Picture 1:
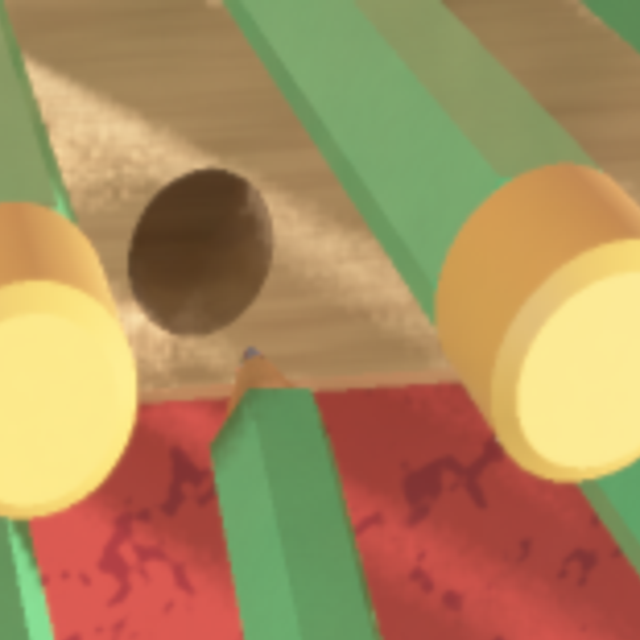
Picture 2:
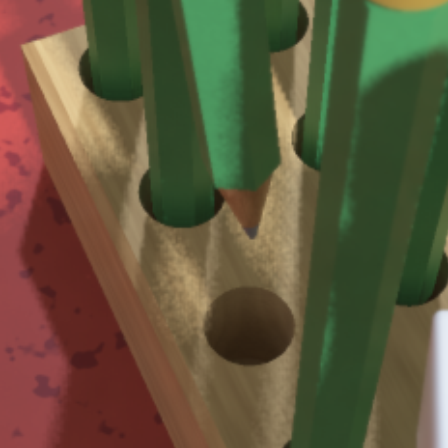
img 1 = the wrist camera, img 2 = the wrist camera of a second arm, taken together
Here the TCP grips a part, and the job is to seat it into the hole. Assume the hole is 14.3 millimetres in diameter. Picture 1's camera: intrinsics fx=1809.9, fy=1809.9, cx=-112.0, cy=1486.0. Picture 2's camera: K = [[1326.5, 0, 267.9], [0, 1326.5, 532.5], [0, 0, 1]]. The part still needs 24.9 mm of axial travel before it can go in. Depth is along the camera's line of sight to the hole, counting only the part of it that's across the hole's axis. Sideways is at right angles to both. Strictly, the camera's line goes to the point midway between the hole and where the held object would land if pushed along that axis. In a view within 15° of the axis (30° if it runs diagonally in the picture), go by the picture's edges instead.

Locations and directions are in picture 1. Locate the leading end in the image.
[250, 352]

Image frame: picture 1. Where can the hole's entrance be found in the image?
[200, 255]

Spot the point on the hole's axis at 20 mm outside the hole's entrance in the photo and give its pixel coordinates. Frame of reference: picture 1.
[234, 329]

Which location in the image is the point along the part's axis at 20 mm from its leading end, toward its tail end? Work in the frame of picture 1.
[275, 467]

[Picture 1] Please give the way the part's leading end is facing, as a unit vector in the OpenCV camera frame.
[0.01, -0.83, 0.56]

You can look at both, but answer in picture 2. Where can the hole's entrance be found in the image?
[249, 325]

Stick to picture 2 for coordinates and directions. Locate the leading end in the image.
[252, 236]

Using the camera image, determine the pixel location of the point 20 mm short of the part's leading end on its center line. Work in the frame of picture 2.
[238, 141]

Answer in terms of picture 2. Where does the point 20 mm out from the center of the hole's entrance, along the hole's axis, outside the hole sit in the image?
[251, 252]

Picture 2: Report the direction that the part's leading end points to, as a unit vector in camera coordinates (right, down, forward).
[0.08, 0.38, 0.92]

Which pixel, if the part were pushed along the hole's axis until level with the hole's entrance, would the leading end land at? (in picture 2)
[249, 329]

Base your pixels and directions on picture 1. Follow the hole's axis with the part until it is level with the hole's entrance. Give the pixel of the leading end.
[206, 258]

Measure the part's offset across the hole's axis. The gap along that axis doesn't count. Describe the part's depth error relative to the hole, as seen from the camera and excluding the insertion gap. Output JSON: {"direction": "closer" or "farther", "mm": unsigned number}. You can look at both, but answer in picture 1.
{"direction": "farther", "mm": 0.6}

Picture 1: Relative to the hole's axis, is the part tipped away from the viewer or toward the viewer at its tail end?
away

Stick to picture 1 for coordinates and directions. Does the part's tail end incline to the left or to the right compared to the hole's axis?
left

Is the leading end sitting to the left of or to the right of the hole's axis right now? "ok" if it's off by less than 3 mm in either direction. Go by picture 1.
ok
